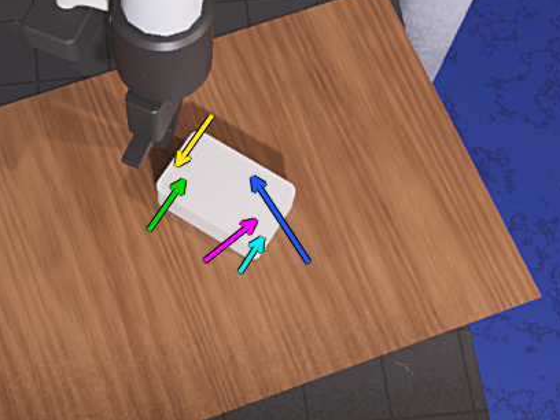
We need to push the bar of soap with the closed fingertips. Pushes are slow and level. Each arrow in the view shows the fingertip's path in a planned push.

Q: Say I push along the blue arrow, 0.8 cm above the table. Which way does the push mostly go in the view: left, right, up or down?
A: up

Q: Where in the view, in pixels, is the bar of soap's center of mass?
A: (225, 194)

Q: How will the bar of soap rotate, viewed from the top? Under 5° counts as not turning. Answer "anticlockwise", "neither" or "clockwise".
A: anticlockwise
